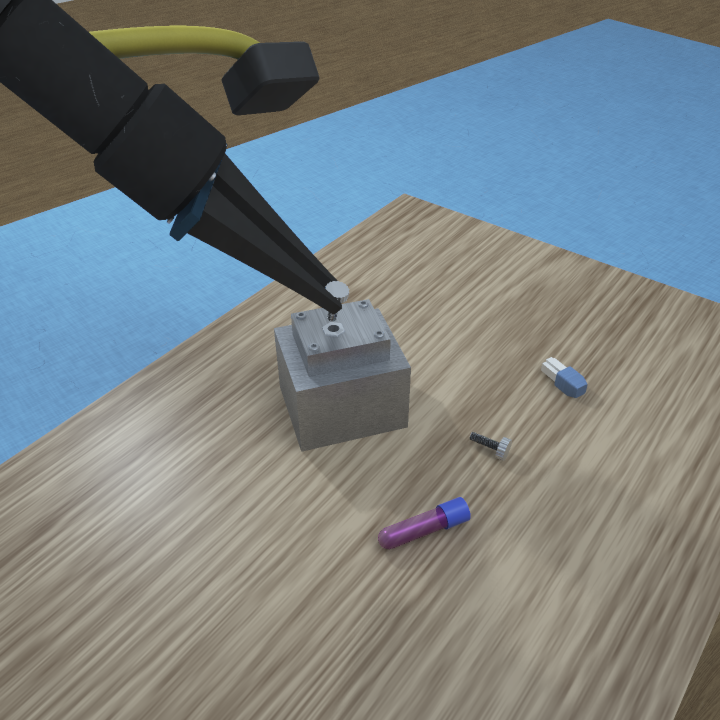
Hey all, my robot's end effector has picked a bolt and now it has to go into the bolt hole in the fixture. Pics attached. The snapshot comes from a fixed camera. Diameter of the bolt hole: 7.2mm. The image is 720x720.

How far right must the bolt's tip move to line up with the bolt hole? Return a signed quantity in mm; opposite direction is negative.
0.9

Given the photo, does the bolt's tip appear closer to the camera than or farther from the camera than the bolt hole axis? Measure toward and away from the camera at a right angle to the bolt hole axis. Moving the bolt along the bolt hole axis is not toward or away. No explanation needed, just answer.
farther

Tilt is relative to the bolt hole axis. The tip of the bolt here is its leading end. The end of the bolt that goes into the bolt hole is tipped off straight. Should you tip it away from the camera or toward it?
toward

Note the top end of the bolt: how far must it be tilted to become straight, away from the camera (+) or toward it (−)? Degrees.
9°

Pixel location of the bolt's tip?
(331,318)

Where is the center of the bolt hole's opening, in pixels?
(333,328)

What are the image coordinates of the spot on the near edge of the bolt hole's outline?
(333,331)

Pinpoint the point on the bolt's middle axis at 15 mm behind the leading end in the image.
(335,301)

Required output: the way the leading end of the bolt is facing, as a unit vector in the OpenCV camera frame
[-0.17, 0.64, 0.75]

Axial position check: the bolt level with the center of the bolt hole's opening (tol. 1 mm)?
no

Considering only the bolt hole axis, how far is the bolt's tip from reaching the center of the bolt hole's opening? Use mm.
5.9 mm

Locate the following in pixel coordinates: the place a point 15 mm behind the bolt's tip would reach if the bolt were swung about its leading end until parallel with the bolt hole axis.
(330,298)

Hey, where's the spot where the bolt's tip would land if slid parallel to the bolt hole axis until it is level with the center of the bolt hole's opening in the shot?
(331,326)
